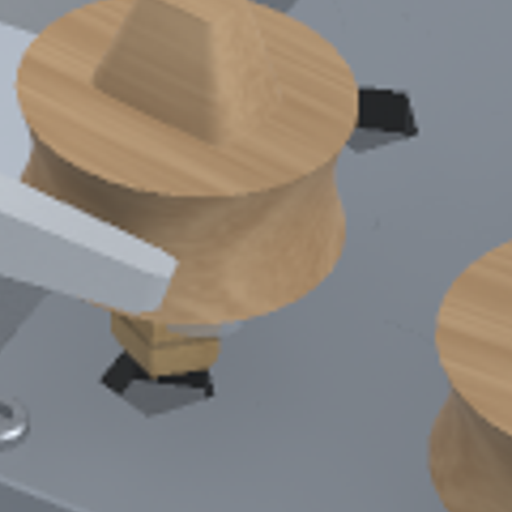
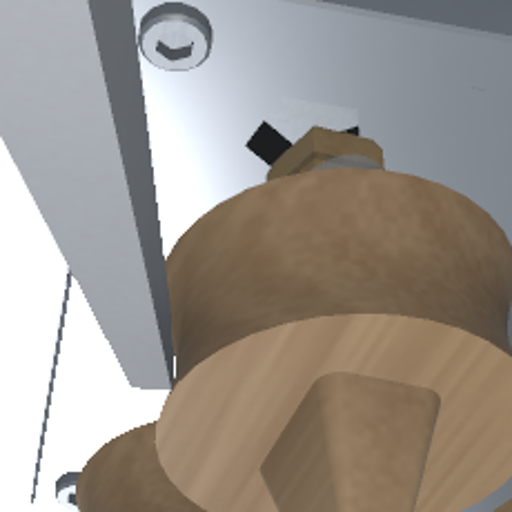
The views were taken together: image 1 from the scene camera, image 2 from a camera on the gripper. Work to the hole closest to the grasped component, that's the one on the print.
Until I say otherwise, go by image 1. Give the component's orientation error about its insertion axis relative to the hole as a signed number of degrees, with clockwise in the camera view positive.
9°
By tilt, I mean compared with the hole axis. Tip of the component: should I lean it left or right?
Right.
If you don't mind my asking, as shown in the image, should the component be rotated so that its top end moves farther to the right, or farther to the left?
Its top end should move 3° farther to the left.
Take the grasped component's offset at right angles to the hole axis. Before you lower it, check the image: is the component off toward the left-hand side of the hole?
No
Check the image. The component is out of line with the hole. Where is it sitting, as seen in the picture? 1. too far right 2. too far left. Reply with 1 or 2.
1
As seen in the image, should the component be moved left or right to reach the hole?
Left
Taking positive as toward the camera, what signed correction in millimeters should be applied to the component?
+2 mm
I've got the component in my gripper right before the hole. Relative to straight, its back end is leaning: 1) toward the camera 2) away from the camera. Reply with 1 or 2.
2
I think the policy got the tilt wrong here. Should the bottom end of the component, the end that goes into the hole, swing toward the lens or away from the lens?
away
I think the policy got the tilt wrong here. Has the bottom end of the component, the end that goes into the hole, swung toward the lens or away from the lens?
toward
